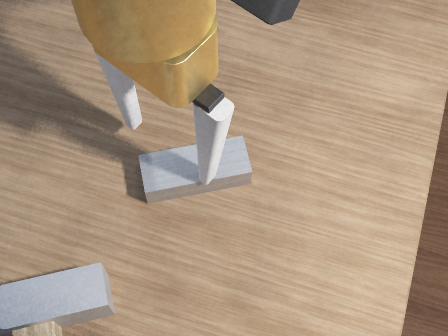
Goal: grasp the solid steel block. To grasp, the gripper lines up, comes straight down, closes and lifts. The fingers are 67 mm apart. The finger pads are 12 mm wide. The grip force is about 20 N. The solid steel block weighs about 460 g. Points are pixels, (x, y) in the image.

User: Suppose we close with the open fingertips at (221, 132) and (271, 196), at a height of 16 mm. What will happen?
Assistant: It slips out of the fingers as they lift.
